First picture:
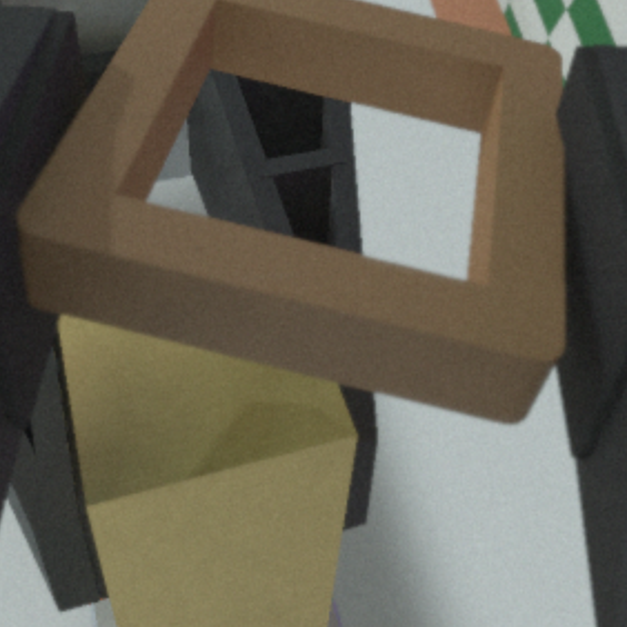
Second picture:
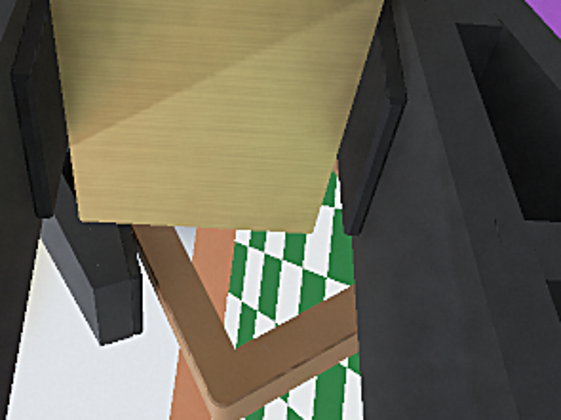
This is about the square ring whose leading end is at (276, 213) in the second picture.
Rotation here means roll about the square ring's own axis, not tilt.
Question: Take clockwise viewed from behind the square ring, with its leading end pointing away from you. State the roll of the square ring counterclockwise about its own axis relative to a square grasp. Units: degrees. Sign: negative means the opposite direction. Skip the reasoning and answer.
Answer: -8.9
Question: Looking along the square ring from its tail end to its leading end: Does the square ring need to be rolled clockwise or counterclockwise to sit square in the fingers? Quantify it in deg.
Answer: 8.9° counterclockwise
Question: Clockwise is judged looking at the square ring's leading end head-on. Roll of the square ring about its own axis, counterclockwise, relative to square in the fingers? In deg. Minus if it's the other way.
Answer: +8.9
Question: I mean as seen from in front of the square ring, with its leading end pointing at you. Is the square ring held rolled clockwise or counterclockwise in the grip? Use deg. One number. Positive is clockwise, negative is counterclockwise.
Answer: -8.9
